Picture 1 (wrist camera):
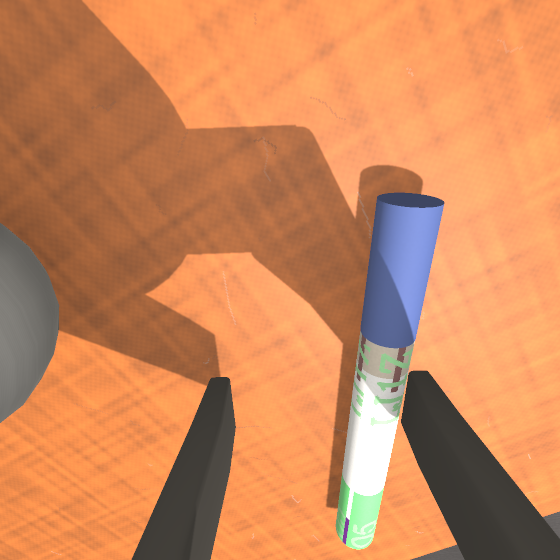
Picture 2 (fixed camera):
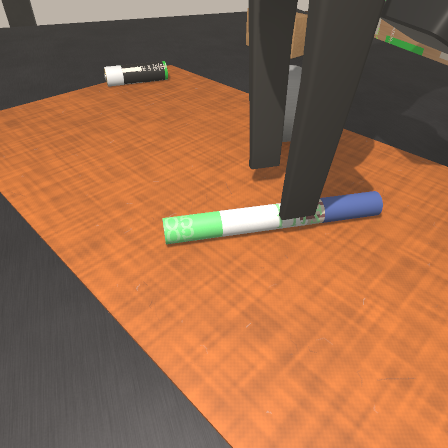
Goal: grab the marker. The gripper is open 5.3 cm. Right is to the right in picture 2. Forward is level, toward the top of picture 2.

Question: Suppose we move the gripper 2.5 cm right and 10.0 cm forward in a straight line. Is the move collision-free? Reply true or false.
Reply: false
